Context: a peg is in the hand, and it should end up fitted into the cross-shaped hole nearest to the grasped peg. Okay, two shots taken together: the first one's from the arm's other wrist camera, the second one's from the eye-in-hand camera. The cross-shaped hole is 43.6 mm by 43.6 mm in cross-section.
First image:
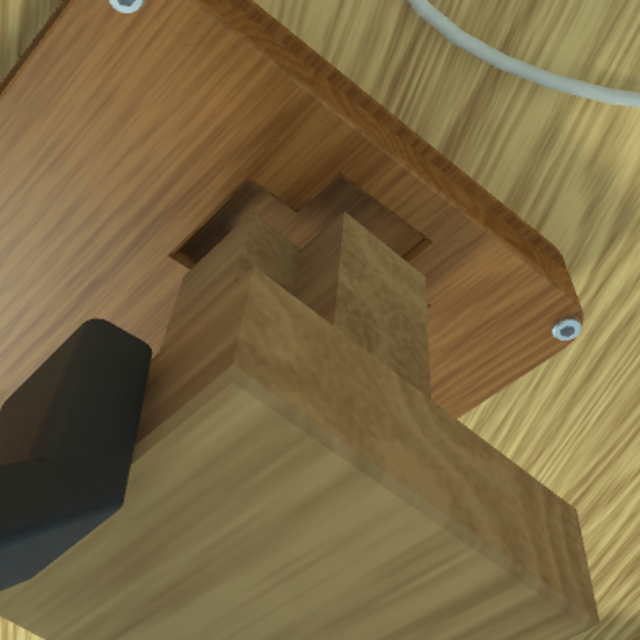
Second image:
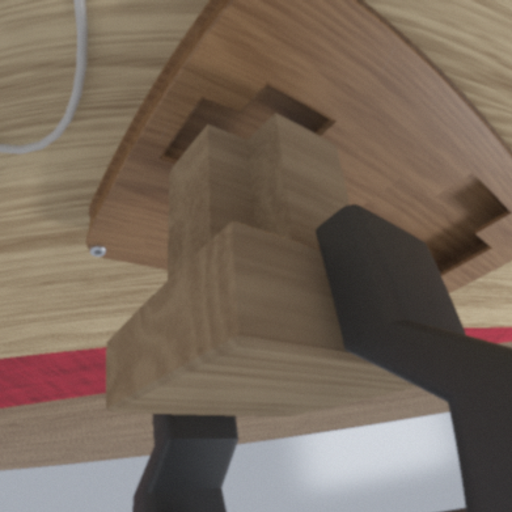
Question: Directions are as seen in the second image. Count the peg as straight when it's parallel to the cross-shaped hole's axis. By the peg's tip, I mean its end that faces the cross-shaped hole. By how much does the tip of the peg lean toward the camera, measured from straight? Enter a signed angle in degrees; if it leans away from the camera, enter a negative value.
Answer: 5°

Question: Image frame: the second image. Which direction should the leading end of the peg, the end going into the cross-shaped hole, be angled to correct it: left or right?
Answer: left

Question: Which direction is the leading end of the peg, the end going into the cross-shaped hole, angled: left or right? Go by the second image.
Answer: right
